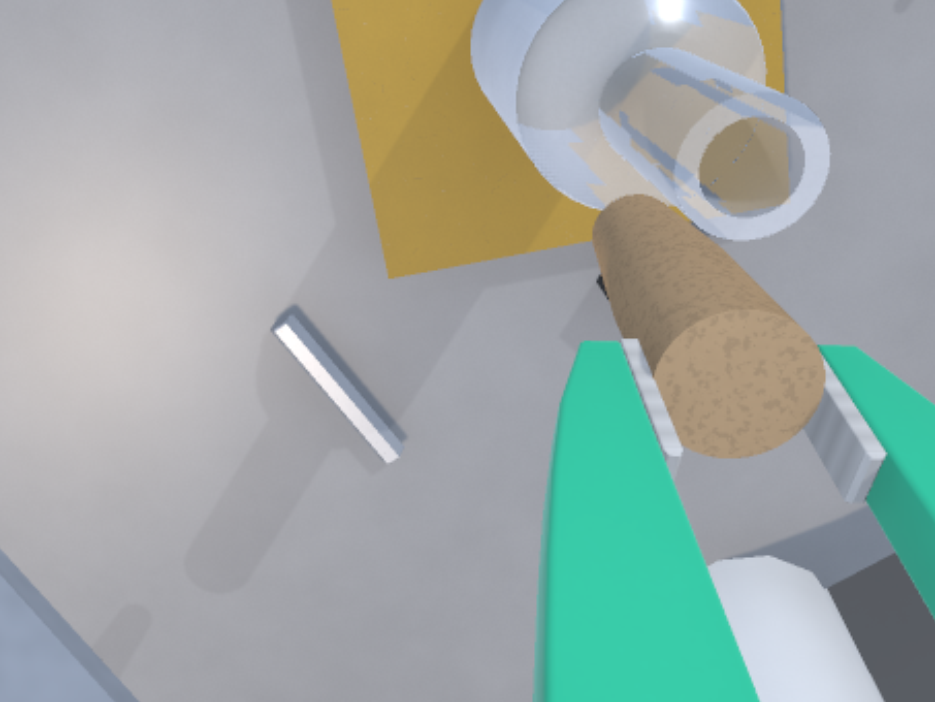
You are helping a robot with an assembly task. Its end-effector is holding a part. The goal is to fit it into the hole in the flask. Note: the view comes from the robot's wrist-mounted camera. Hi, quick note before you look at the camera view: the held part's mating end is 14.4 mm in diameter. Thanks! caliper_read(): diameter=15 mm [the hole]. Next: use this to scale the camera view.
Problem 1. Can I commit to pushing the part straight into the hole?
Not yet. Swing the part's back end 3° right, pivoting on its tip. Move the part 19.3 mm right and 6.1 mm up in the image. Then push it straight in.
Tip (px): (634, 233)
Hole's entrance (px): (751, 168)
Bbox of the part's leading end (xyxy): [592, 194, 676, 272]
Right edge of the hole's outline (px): (804, 168)
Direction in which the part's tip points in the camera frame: [0.08, -0.34, 0.94]
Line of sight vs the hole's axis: 27°
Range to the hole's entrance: 14.9 cm
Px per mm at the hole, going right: 7.0
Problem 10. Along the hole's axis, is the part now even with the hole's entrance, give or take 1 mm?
No
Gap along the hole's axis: 11.7 mm
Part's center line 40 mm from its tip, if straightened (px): (751, 370)
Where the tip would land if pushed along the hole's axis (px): (611, 208)
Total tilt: 3°
